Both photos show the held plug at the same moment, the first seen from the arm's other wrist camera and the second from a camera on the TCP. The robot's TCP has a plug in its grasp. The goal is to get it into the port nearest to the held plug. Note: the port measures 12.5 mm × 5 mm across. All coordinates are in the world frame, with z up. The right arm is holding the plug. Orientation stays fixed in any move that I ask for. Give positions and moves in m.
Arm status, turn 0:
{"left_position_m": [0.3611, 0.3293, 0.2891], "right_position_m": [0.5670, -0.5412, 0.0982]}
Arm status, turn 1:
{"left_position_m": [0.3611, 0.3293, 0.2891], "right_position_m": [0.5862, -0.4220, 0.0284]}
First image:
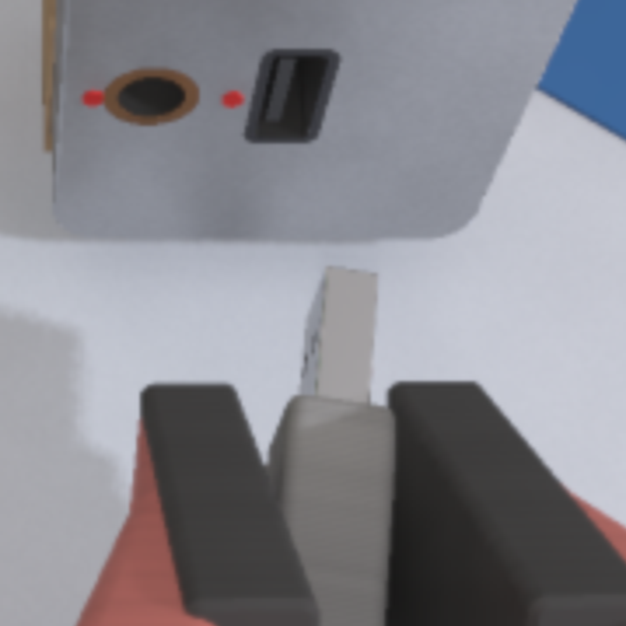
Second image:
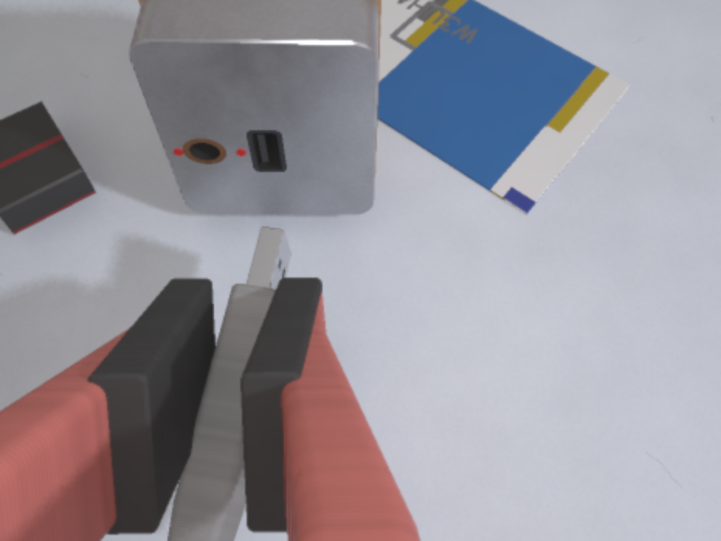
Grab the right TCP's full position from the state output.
[0.5862, -0.4220, 0.0284]

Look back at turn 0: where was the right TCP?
[0.5670, -0.5412, 0.0982]

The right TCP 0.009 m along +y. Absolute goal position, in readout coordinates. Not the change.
[0.5862, -0.4130, 0.0284]
